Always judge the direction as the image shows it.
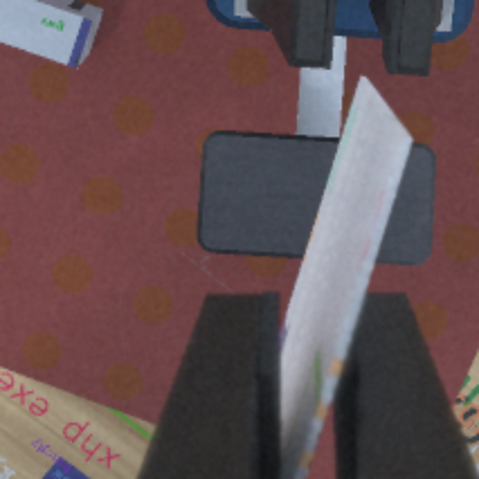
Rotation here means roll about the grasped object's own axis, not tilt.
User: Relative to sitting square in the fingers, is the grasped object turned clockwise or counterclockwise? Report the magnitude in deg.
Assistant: 18° clockwise

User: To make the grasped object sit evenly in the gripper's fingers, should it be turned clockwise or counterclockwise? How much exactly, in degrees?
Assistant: 18° counterclockwise
